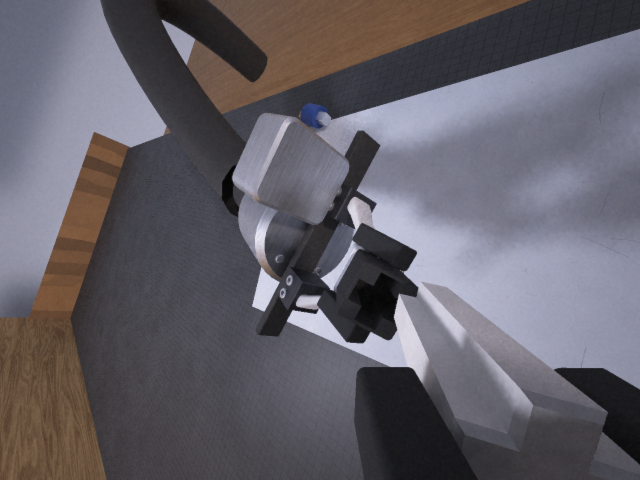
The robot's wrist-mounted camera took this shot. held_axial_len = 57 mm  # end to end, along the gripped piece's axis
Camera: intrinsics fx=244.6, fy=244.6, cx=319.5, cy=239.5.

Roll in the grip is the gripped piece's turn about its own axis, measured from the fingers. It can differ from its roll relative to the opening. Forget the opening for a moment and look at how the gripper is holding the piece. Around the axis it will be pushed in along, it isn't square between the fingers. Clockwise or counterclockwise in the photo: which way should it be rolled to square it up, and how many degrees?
counterclockwise, 9 degrees
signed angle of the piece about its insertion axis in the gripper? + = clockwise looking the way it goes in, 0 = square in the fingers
+9°
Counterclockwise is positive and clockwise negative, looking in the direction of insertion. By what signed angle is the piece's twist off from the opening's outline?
+17°
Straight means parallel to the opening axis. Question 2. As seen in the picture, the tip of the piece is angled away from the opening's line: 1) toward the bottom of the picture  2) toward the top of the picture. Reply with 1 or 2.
1
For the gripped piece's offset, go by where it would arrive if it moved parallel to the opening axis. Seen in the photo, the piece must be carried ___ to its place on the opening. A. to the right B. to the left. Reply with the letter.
B
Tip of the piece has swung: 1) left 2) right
2
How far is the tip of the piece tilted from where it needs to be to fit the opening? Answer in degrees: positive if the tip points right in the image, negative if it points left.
+8°
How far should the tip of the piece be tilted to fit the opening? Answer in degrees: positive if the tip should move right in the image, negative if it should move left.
-8°
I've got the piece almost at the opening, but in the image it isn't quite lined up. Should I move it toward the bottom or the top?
top
